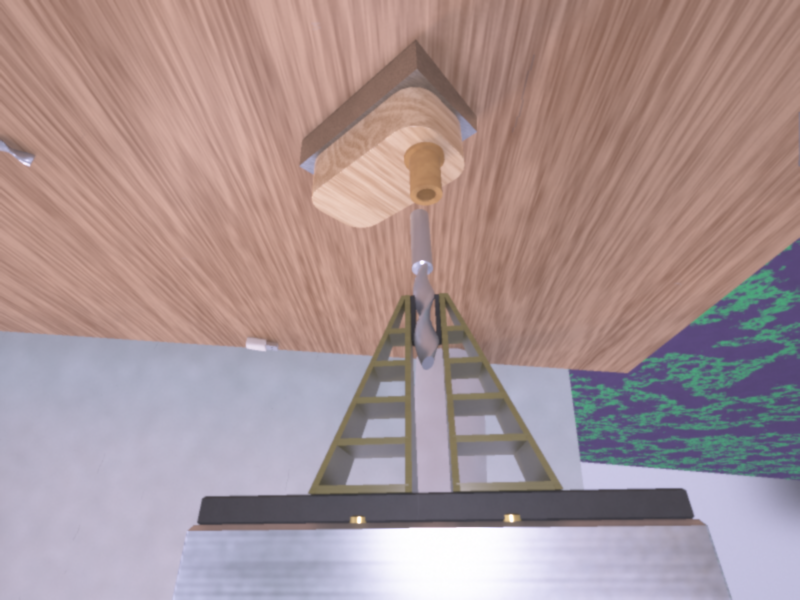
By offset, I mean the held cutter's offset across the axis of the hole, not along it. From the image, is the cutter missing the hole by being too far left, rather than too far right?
Yes
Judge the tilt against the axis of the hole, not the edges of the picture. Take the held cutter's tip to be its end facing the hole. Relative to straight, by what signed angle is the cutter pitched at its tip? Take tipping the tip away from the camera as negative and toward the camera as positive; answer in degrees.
-17°
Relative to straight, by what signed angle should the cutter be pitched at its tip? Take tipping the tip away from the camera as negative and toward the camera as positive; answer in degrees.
+17°
